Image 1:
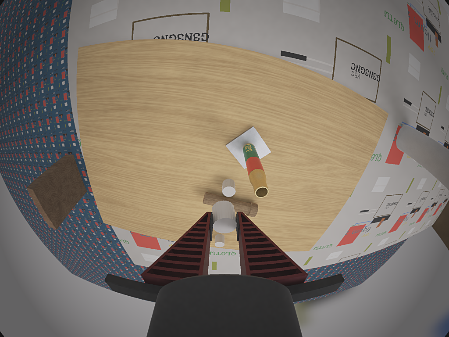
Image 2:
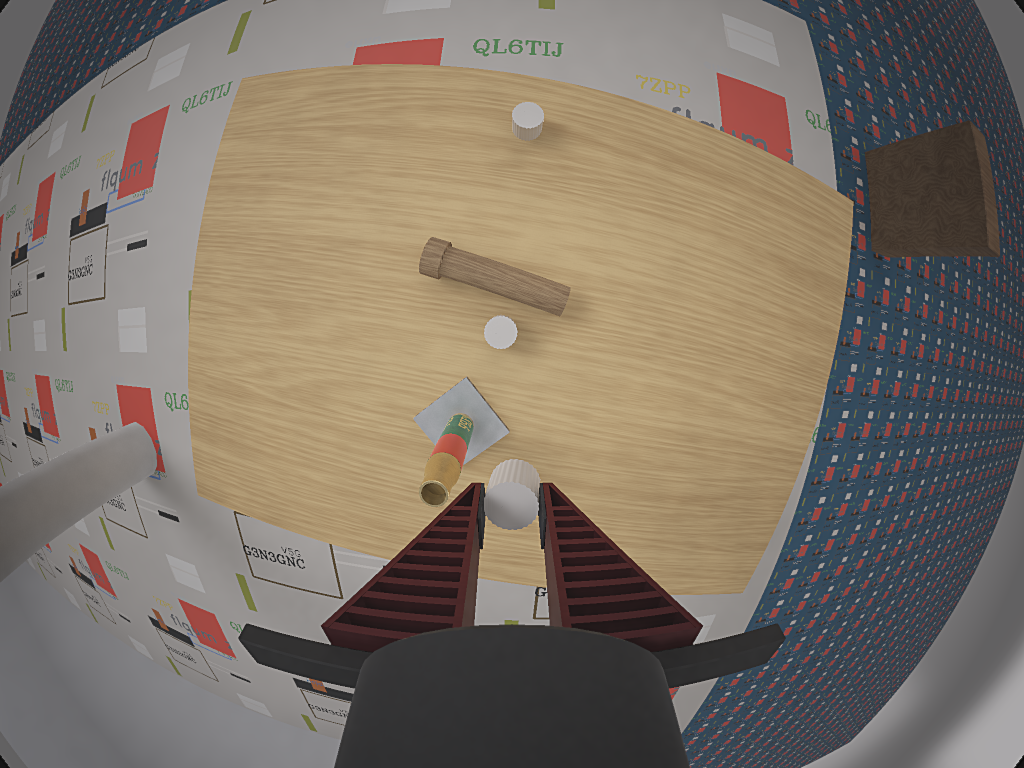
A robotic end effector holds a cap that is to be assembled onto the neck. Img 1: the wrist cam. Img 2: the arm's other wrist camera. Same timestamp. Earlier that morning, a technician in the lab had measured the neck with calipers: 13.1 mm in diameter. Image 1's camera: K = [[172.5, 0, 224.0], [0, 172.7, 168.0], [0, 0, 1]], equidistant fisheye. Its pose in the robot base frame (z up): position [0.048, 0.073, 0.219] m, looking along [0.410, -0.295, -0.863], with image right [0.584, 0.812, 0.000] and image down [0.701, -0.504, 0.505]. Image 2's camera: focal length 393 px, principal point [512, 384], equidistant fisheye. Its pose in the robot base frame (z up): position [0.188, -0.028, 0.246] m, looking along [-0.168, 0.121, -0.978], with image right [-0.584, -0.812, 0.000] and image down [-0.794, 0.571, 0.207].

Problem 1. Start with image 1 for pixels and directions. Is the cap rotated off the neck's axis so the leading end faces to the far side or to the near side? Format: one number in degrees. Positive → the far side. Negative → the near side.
-1
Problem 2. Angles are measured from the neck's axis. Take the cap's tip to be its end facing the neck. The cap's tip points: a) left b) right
a
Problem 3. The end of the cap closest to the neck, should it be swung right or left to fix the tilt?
It should be swung right.
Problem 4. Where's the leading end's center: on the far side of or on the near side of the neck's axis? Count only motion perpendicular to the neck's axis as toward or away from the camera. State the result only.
far side
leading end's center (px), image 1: [222, 208]
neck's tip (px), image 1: [261, 192]
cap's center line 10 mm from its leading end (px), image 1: [223, 217]
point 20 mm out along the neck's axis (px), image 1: [266, 207]
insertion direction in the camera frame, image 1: [0.00, -0.50, 0.86]
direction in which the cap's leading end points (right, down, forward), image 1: [-0.09, -0.51, 0.86]
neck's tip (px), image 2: [433, 494]
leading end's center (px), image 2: [515, 481]
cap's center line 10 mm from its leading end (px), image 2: [513, 493]
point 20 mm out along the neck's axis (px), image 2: [424, 518]
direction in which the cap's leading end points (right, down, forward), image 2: [0.09, -0.20, 0.98]
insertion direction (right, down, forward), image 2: [0.00, -0.21, 0.98]
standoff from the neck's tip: 9 mm
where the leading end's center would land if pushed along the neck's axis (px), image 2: [515, 472]
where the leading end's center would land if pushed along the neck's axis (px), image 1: [223, 202]
